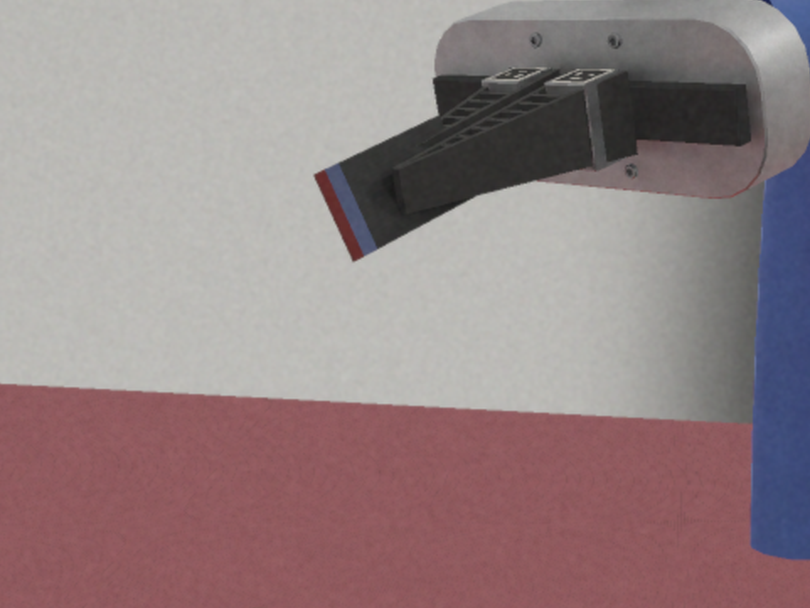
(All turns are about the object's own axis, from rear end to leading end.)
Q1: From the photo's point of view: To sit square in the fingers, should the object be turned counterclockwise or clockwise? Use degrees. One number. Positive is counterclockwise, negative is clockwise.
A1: -19
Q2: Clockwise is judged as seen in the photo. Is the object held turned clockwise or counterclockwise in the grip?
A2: Counterclockwise
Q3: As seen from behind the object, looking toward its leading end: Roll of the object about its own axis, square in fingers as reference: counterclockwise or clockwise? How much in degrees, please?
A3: 19° clockwise
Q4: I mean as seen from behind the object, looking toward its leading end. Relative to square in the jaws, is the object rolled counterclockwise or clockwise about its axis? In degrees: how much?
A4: 19° clockwise
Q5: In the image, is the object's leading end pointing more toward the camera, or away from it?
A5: Toward
